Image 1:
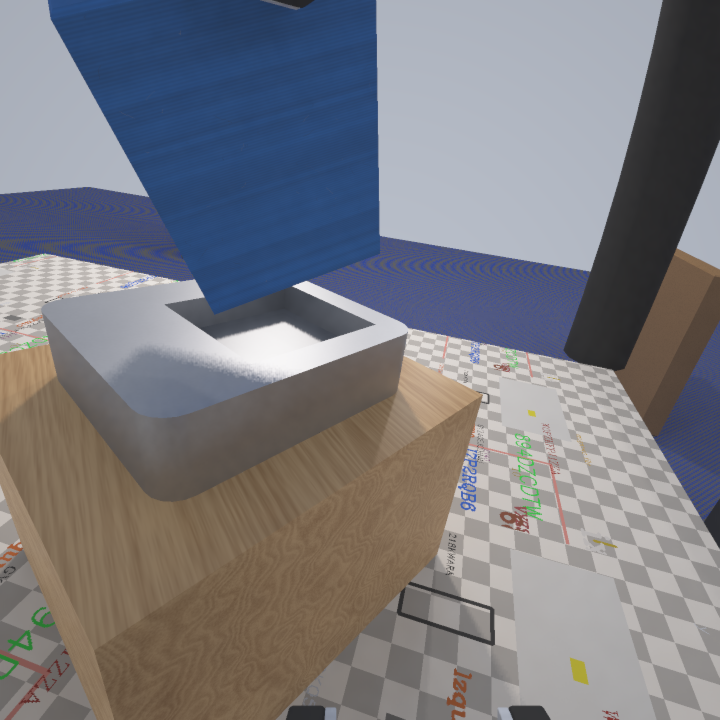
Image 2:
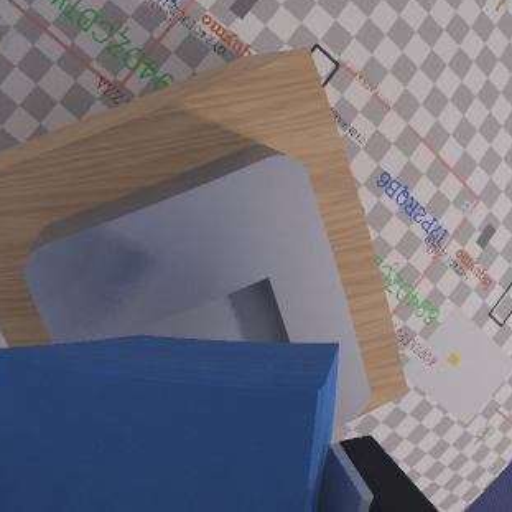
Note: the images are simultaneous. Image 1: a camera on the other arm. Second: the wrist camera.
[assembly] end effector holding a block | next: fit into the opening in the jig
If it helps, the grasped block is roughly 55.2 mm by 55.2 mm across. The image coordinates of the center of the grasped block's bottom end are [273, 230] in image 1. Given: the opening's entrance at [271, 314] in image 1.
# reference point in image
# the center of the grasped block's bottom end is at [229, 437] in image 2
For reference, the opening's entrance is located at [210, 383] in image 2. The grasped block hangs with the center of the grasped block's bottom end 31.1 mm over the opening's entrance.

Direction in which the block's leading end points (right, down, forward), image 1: [0.05, 0.52, 0.85]
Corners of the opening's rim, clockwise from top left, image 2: [95, 343], [268, 277], [312, 413], [155, 472]
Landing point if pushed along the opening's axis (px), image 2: [211, 383]
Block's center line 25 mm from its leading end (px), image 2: [206, 460]
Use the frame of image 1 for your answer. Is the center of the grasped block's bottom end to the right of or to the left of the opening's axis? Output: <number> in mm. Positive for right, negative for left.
-0.2
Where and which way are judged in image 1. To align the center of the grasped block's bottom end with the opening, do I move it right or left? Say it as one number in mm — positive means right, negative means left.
0.2
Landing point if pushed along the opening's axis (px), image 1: [271, 314]
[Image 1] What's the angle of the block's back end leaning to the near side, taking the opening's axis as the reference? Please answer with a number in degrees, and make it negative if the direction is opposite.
30
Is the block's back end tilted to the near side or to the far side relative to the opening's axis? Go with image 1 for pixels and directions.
Near side
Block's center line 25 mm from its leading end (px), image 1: [254, 165]
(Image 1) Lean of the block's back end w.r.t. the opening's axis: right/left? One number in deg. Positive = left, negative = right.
14
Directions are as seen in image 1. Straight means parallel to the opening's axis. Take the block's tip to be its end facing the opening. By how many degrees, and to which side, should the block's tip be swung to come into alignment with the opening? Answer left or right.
14 degrees, left
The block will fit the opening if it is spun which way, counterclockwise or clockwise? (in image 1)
counterclockwise
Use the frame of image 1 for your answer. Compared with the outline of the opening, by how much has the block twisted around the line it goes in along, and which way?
Clockwise, 21°.
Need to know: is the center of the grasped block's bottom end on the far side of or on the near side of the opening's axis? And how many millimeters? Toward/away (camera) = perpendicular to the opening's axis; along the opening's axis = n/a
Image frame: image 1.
0.1 mm to the far side
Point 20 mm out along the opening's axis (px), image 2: [221, 416]
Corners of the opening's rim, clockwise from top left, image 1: [163, 304], [285, 282], [375, 324], [251, 364]
